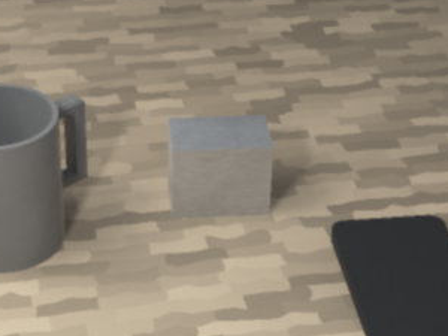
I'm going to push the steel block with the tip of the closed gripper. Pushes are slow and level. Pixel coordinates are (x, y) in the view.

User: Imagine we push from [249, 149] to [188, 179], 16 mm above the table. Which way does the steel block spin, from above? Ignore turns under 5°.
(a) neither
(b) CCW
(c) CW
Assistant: b

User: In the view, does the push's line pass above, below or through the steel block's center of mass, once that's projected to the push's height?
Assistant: Above it

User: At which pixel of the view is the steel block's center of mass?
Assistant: [218, 166]

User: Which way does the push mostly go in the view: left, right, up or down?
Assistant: left
